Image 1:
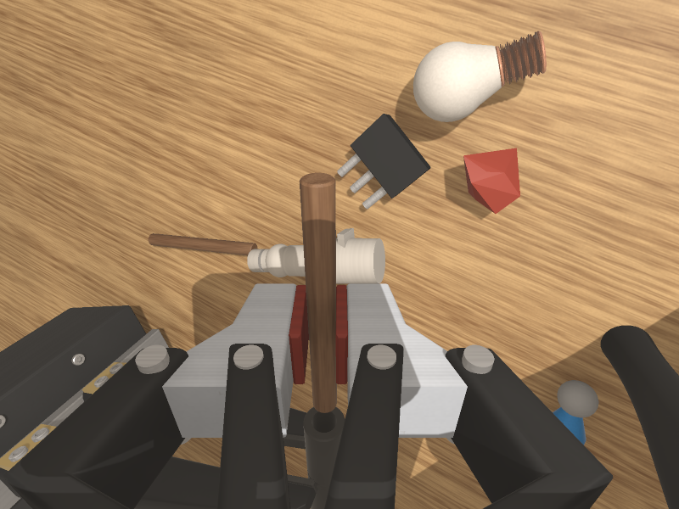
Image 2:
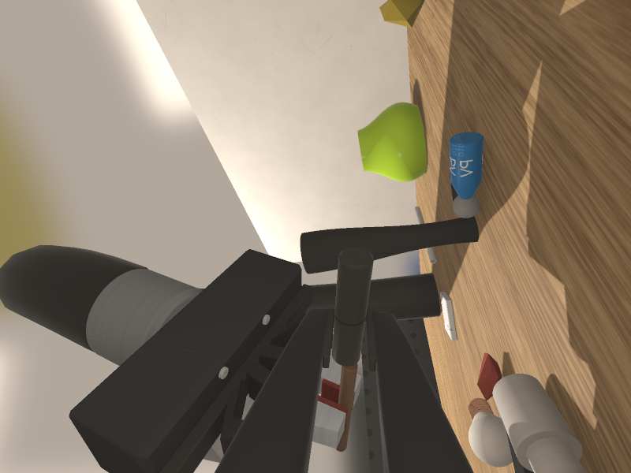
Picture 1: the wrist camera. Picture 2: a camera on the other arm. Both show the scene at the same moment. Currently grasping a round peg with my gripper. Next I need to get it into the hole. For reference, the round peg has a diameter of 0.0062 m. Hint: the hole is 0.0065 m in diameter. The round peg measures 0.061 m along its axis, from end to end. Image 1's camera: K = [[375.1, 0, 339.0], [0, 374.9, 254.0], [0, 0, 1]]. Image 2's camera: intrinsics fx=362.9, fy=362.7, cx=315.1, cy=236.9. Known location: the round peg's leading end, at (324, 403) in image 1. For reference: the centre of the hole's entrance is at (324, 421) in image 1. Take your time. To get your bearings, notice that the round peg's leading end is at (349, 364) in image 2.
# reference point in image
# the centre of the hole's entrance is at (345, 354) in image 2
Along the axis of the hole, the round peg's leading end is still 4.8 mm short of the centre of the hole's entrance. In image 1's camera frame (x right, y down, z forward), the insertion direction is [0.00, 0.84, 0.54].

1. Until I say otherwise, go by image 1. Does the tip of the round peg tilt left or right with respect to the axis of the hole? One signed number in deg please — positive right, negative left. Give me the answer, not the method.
0
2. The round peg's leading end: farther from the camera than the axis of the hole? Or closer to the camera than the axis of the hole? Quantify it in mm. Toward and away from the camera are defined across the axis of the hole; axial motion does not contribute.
Farther, 2 mm
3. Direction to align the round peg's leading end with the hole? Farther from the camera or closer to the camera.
Closer
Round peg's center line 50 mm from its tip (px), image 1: (319, 236)
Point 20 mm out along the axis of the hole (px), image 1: (322, 369)
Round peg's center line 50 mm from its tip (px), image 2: (341, 432)
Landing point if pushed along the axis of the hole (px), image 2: (350, 356)
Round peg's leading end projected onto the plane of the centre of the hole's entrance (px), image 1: (325, 414)
